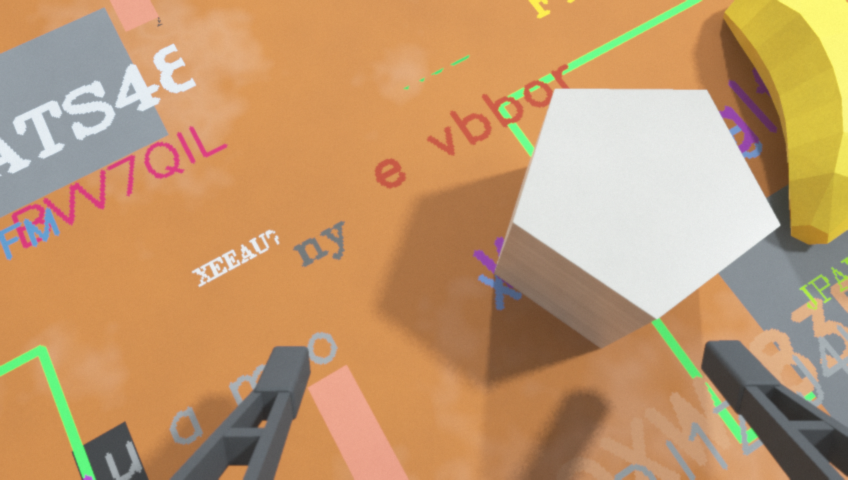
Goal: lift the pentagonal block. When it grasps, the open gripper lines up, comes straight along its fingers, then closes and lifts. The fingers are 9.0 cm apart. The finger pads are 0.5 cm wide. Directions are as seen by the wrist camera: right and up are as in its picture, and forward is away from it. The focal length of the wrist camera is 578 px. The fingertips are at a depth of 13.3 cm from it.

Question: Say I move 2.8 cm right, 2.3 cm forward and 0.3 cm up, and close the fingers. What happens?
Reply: It slips out as the fingers close.

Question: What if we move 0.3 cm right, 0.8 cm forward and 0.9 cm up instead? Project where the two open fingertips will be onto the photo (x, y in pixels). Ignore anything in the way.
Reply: (329, 316) and (697, 310)

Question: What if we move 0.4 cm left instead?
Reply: (291, 360) and (682, 355)

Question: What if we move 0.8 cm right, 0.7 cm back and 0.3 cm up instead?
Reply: (341, 352) and (754, 347)

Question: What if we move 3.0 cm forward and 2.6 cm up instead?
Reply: (331, 246) and (650, 241)
